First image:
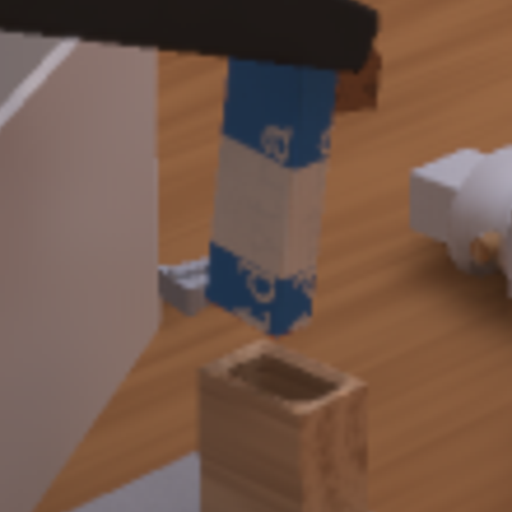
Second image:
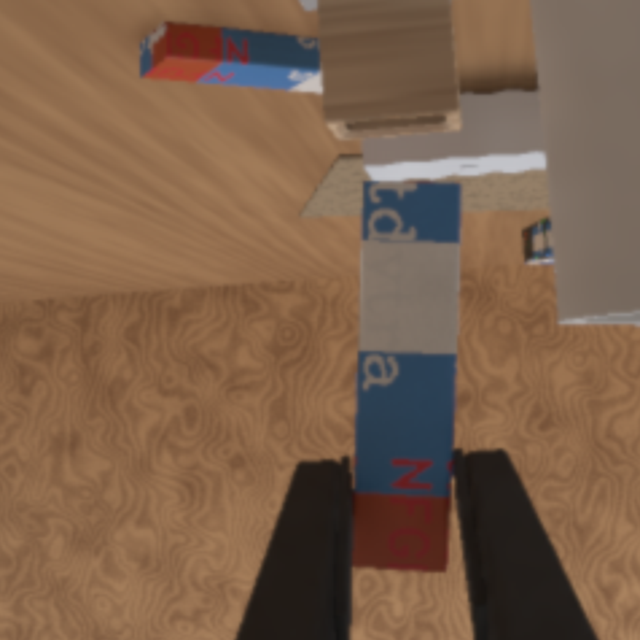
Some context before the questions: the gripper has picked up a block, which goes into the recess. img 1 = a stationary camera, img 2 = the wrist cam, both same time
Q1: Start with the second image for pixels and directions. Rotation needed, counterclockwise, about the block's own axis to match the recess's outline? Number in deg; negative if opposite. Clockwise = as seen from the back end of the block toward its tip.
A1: 0
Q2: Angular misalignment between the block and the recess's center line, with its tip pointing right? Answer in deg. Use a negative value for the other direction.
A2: 5
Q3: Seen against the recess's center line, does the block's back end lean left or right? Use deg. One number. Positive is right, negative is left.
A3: -5
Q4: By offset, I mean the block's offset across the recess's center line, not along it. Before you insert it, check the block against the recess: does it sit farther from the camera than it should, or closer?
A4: Closer
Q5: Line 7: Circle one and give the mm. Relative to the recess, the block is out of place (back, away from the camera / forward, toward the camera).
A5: Forward, toward the camera, 3 mm
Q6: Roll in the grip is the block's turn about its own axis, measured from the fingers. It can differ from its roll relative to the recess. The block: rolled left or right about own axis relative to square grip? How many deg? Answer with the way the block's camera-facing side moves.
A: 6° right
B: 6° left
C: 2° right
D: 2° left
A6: B
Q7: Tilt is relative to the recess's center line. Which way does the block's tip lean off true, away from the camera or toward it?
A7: Toward
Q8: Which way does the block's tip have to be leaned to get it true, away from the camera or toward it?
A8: Away
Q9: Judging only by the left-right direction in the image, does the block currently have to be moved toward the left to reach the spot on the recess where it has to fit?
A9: Yes
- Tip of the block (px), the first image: (257, 310)
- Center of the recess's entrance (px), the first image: (282, 373)
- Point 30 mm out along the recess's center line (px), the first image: (280, 174)
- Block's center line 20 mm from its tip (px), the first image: (271, 179)
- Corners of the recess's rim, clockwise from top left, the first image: (219, 366), (264, 346), (345, 381), (300, 402)
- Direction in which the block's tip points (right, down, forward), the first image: [-0.10, 0.95, 0.29]
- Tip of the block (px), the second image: (413, 184)
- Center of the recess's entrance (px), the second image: (395, 126)
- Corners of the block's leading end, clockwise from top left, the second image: (362, 180), (460, 182), (462, 188), (368, 186)
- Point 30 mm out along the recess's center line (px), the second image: (408, 320)
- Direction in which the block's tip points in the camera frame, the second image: [0.03, -1.00, 0.02]
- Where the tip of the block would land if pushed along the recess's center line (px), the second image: (408, 121)
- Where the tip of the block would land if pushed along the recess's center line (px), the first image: (257, 374)
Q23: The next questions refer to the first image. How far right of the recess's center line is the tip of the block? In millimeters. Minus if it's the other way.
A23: -3
